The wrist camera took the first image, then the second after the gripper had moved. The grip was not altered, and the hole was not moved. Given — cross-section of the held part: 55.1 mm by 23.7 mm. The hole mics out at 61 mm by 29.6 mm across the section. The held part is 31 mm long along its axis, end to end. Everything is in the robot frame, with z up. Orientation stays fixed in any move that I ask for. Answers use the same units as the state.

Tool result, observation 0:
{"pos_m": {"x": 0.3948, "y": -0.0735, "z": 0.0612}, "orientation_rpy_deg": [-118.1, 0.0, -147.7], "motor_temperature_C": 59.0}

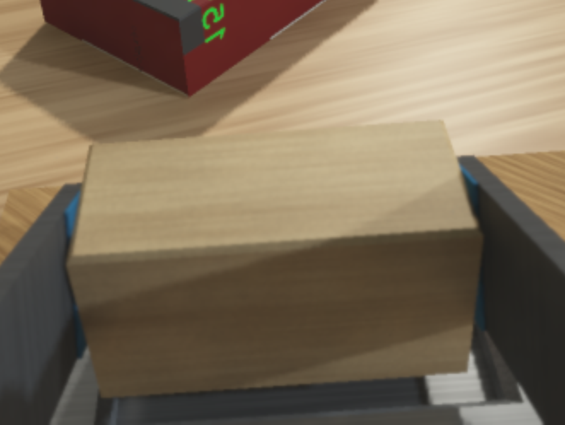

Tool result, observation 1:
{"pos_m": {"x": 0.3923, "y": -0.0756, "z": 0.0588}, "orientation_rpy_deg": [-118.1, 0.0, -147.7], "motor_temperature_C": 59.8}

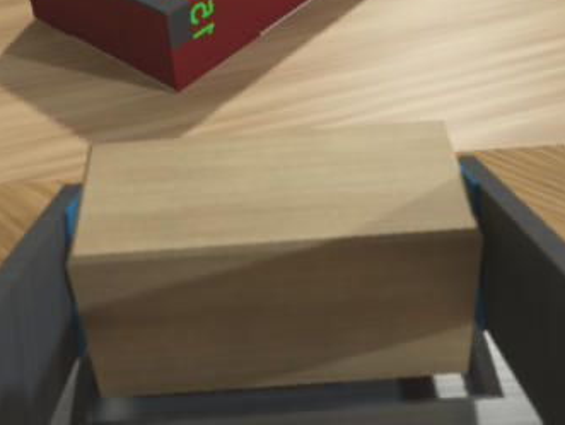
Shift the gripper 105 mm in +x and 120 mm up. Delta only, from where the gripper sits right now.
{"x": 0.1050, "y": 0.0000, "z": 0.1200}

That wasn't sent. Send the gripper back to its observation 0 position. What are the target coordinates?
{"x": 0.3948, "y": -0.0735, "z": 0.0612}
